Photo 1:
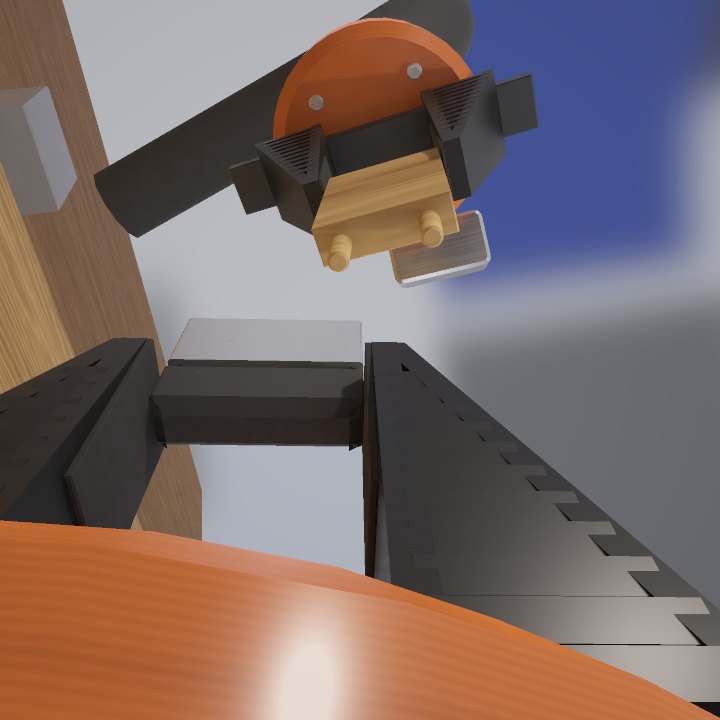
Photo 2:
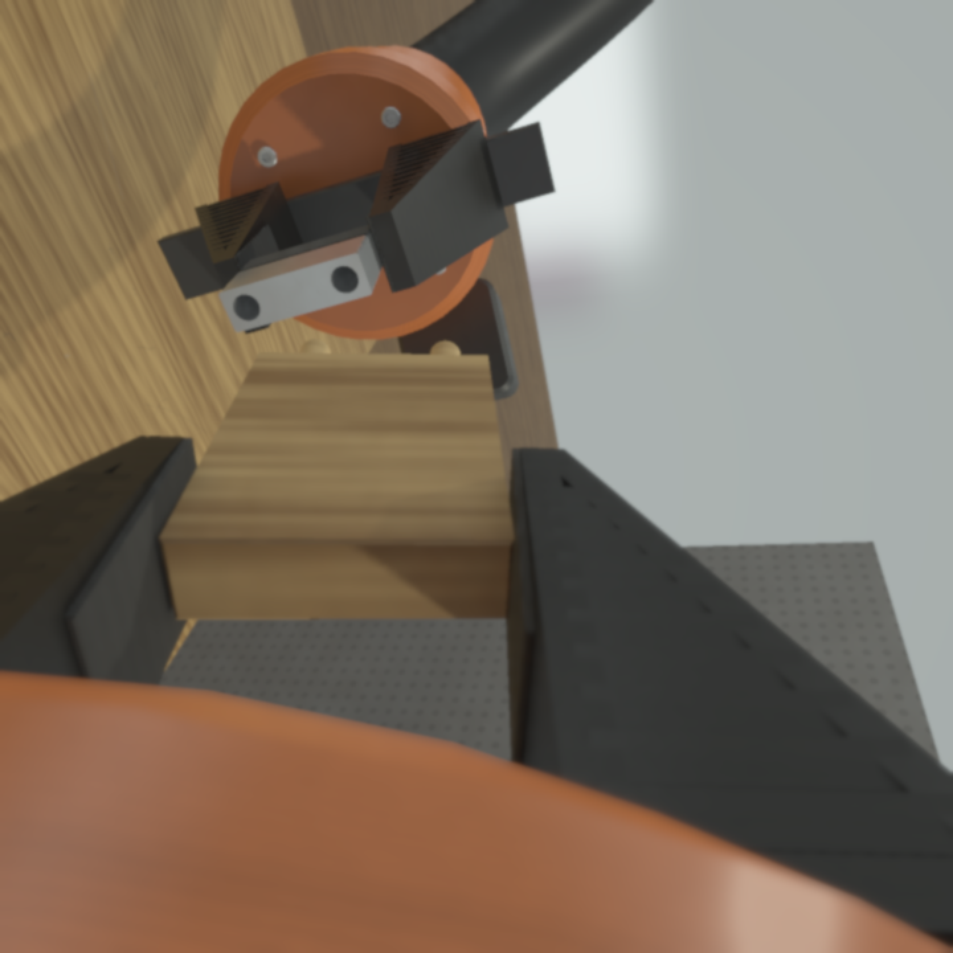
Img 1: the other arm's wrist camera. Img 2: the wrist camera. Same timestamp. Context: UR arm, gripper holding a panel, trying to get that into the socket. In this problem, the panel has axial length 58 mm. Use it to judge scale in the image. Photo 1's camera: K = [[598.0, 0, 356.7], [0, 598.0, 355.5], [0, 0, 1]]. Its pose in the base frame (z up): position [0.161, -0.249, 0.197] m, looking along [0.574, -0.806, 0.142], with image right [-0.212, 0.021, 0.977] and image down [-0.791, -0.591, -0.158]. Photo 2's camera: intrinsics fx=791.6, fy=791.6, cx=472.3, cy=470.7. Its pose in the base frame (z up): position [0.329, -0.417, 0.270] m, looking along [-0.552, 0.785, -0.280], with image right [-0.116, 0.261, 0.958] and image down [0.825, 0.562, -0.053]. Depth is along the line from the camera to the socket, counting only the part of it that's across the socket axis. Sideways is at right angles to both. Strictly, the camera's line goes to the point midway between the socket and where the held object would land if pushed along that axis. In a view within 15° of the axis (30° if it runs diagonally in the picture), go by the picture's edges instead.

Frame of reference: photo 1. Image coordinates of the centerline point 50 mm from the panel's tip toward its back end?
(386, 185)
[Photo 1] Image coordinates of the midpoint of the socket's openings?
(276, 341)
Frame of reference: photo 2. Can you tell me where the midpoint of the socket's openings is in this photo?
(295, 293)
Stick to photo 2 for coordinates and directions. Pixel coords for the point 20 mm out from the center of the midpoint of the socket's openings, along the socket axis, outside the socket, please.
(269, 331)
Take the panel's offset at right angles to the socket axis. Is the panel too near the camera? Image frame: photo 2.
Yes
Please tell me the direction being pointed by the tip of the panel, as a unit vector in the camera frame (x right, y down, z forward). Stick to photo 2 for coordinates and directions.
[-0.04, -0.50, 0.87]
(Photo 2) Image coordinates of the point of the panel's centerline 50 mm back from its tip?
(349, 535)
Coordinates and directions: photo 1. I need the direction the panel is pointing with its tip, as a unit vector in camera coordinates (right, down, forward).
[-0.05, 0.51, -0.86]
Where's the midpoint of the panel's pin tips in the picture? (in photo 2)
(380, 352)
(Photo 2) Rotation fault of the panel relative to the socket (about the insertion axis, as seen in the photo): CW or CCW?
CW
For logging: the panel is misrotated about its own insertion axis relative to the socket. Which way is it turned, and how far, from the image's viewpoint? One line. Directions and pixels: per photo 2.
clockwise 18 degrees
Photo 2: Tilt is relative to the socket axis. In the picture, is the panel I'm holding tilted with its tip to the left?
Yes
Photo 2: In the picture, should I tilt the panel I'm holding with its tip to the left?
No
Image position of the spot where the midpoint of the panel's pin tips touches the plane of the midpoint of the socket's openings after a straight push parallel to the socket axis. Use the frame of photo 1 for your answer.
(392, 315)
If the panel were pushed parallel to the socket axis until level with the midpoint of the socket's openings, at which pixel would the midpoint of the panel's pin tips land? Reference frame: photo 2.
(399, 292)
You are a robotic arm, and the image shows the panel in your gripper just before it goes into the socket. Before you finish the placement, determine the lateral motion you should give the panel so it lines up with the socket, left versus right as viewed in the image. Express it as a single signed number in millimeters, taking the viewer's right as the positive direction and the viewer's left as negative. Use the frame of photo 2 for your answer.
-17 mm
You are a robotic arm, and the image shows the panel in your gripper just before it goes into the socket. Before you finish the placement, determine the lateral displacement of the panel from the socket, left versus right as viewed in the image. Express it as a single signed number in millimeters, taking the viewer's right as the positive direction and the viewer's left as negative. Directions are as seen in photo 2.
+17 mm
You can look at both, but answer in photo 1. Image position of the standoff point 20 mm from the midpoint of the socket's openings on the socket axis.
(287, 291)
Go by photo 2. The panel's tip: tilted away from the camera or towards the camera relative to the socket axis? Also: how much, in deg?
away, 2°
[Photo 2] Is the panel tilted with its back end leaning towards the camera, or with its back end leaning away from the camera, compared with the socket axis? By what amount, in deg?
towards, 2°
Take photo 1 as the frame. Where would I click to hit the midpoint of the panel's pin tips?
(384, 250)
